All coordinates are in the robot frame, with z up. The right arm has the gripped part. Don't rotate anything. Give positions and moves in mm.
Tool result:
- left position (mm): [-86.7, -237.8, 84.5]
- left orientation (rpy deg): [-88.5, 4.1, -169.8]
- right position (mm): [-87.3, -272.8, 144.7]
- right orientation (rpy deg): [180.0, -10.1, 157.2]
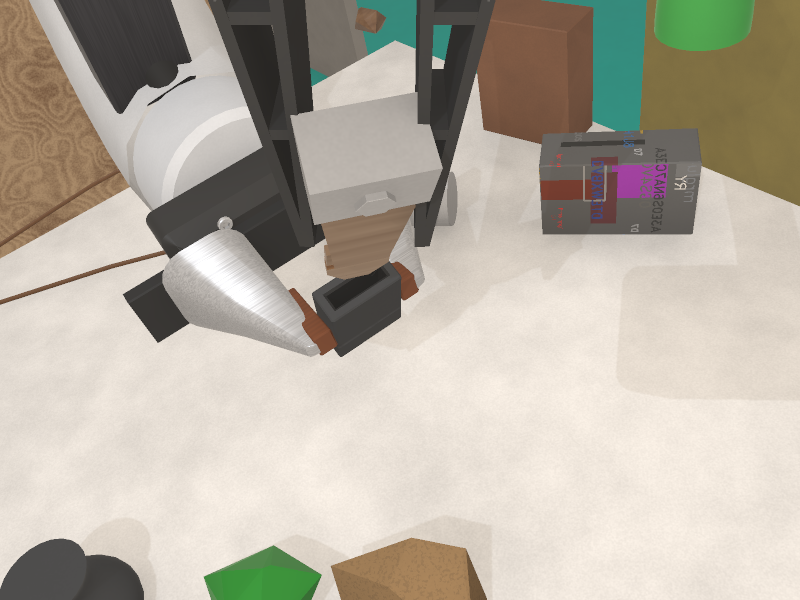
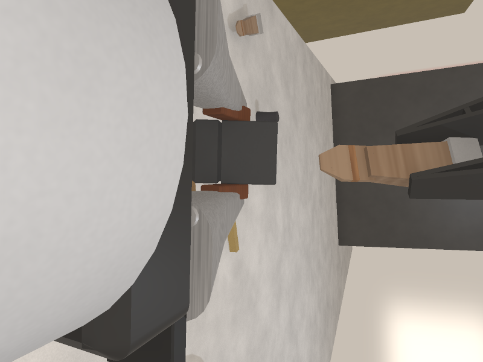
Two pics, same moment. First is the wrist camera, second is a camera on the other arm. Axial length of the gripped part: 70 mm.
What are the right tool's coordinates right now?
[-87.3, -272.8, 144.7]

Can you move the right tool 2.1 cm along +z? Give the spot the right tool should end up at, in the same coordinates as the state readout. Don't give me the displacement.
[-87.3, -272.8, 165.7]
